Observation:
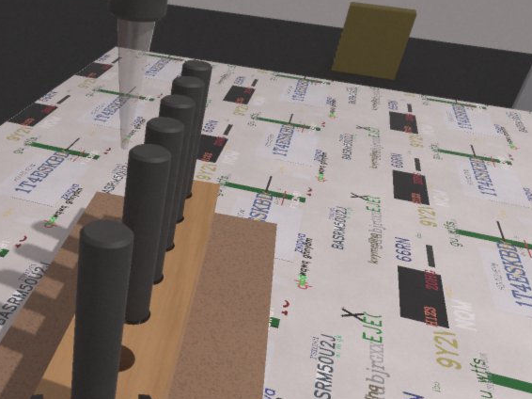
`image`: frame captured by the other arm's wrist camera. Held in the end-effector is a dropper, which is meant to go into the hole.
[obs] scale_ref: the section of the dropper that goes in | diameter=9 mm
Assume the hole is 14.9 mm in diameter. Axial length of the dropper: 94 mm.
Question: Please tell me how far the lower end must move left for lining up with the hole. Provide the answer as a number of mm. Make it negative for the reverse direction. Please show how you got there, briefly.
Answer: Lower end at [124, 148], hole at [113, 357]
Gap along the axis ≈ 74.0 mm
Pushed straight in, it lands at [104, 360]
Its miss has a component of 8.8 px left
Scale that way ≈ 2.98 px/mm
Offset = 8.8 / 2.98 = 3.0 mm
Answer: -3.0
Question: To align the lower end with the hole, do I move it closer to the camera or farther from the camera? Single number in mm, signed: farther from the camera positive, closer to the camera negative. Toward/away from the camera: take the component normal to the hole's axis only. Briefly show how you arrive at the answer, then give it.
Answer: Lower end at [124, 148], hole at [113, 357]
Gap along the axis ≈ 74.0 mm
Pushed straight in, it lands at [104, 360]
Its miss has a component of 4.2 px closer to the camera
Scale that way ≈ 1.95 px/mm
Offset = 4.2 / 1.95 = 2.2 mm
Answer: +2.2
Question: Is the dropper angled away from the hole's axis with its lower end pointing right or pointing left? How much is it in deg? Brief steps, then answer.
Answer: Lower end at [124, 148]
30 mm back along its center line: [136, 23]
If it were straight, that would be at [136, 23]
The difference has a component of 0.0 px right
At about 4.31 px/mm, that's 0.0 / 4.31 = 0.0 mm
Its upper end leans asin(0.0 / 30) = 0° that way
Answer: 0°
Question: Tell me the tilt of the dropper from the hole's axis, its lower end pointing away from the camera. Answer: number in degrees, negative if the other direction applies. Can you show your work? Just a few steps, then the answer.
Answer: If it were straight, the dropper would be seen about 68° from end-on
It's seen about 68° from end-on
Its upper end leans 68 - 68 = 0°
Answer: 0
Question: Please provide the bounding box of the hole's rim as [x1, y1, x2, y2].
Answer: [91, 343, 135, 372]
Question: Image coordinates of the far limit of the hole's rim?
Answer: [114, 343]
